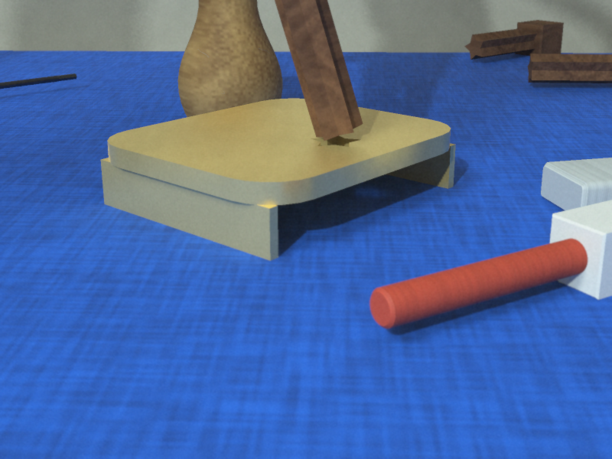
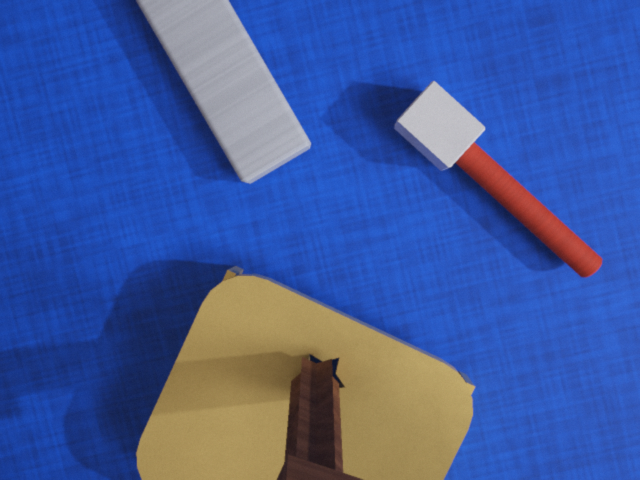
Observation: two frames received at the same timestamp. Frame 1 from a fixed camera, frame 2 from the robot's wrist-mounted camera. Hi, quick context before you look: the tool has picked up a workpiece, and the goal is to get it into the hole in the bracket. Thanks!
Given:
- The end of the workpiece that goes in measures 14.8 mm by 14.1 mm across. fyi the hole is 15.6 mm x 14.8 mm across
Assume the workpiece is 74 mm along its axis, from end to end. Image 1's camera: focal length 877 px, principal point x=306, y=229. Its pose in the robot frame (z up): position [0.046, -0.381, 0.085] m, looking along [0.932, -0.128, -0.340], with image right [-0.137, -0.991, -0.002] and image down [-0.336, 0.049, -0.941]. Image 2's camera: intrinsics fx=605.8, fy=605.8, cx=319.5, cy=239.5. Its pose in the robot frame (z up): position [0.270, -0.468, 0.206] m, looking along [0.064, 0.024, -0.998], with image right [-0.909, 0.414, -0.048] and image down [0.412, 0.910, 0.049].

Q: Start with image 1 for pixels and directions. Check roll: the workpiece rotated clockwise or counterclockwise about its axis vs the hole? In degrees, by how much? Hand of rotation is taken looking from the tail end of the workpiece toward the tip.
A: counterclockwise, 3°
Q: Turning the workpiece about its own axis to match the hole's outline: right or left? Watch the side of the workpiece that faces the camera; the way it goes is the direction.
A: left
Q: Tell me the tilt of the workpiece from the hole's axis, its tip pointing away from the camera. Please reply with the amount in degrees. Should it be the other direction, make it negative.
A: -2
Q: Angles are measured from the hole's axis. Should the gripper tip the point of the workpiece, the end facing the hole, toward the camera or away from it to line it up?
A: Away from it
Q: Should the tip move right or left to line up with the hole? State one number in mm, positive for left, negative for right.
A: 1.2
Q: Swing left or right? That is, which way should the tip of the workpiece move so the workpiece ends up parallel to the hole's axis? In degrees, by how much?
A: left, 17°
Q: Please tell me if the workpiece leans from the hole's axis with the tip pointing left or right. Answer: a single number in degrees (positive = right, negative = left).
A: 17
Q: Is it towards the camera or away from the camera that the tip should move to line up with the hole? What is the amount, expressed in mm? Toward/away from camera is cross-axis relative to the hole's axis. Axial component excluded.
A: towards, 1.5 mm
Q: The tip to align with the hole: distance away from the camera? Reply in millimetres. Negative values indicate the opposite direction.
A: -1.5
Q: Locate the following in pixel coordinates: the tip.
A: x=339, y=132
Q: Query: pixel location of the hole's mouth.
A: x=335, y=141
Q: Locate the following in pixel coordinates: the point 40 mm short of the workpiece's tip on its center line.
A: x=300, y=1
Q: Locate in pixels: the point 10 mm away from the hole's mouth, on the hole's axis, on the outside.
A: x=335, y=108
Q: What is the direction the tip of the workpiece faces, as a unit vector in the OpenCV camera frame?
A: [0.29, 0.91, 0.29]
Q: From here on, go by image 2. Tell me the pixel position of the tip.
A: x=315, y=375
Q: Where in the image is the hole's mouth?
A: x=321, y=376
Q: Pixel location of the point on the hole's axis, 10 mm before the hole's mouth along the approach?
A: x=320, y=385
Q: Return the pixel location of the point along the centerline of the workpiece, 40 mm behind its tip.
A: x=314, y=464
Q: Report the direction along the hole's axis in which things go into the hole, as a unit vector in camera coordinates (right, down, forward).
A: [0.05, -0.05, 1.00]
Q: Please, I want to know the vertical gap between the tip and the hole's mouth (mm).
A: 2.4 mm
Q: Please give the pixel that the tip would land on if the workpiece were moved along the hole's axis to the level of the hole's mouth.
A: x=316, y=373
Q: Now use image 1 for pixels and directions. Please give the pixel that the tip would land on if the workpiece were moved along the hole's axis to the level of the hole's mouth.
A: x=339, y=139
